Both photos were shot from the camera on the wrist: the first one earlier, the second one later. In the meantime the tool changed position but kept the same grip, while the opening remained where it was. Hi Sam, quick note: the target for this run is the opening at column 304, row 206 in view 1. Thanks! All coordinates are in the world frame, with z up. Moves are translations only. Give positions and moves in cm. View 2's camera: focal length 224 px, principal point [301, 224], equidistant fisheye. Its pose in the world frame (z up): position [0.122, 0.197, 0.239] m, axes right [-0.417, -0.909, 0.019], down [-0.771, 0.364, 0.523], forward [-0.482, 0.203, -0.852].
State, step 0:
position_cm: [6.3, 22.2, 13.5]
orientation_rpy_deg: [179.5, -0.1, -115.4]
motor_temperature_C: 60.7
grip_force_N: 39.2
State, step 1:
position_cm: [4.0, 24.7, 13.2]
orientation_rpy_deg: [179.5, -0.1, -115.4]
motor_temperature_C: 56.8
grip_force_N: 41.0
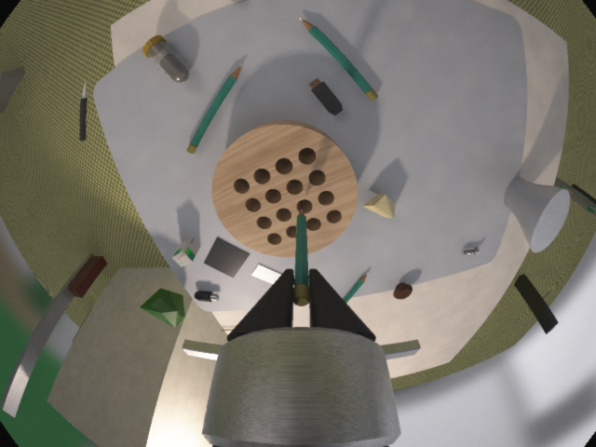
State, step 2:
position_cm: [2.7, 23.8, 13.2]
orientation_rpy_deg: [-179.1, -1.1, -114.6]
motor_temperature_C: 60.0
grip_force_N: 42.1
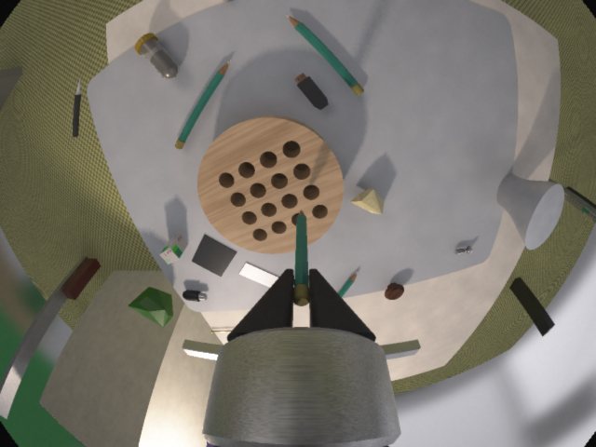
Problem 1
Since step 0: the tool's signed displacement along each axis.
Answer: [-3.6, 1.6, -0.3]
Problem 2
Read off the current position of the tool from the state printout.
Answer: [2.7, 23.8, 13.2]
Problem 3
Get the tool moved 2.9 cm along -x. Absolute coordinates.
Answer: [-0.2, 23.8, 13.2]
